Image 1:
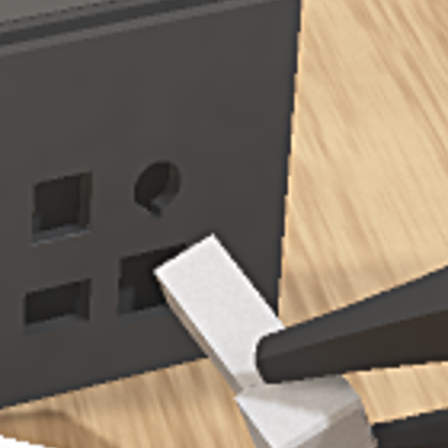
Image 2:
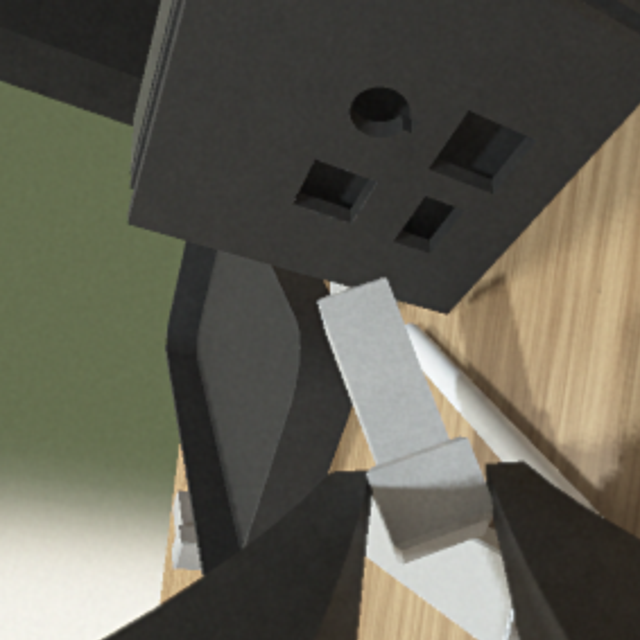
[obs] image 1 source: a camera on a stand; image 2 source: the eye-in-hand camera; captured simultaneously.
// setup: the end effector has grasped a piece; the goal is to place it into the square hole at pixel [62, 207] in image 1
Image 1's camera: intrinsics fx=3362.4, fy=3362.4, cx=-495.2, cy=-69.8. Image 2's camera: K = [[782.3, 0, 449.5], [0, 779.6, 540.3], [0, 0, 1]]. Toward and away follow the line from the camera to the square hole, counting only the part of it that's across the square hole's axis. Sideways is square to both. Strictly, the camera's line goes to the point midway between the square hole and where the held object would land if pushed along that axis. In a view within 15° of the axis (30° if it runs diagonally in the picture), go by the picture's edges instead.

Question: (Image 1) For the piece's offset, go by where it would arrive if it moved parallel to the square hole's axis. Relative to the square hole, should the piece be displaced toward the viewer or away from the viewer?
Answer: Toward the viewer
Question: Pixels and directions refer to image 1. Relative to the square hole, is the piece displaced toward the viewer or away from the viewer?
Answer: Away from the viewer
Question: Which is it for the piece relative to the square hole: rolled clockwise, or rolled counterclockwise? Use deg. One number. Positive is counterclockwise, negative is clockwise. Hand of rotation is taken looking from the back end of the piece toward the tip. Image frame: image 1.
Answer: 30
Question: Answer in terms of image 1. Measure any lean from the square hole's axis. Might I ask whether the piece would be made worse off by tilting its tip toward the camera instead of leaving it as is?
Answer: Yes
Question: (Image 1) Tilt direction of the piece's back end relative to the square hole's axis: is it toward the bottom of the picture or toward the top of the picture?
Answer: down
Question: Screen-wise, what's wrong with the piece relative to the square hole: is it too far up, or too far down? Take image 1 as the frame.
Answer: It's too far up on the screen.
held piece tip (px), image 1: (189, 268)
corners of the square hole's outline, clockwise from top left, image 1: (34, 184), (92, 171), (89, 231), (32, 244)
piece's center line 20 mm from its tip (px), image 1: (249, 346)
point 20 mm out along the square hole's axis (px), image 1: (121, 252)
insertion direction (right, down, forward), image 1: [-0.40, -0.34, 0.85]
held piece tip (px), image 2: (354, 303)
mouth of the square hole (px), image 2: (334, 193)
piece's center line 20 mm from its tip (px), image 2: (393, 405)
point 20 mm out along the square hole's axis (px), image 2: (336, 278)
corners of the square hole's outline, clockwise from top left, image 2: (315, 160), (376, 182), (351, 223), (292, 204)
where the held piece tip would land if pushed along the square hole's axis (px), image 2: (348, 166)
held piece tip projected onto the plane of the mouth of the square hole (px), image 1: (96, 199)
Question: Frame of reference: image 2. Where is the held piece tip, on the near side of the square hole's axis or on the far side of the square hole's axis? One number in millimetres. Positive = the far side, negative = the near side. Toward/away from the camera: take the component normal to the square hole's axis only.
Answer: -6.9
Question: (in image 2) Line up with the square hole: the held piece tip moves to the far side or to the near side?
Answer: far side
